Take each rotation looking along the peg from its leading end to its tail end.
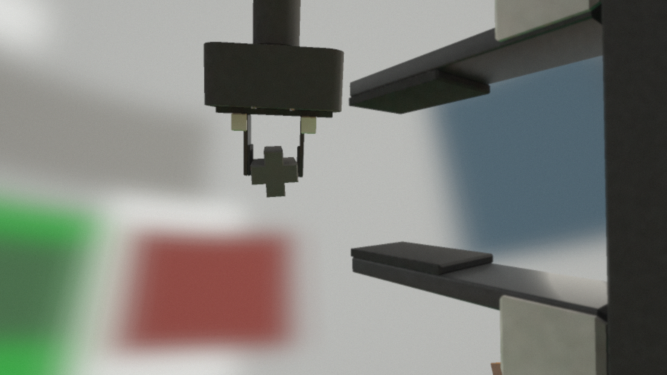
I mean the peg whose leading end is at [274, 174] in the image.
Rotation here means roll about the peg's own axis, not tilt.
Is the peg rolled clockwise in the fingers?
No
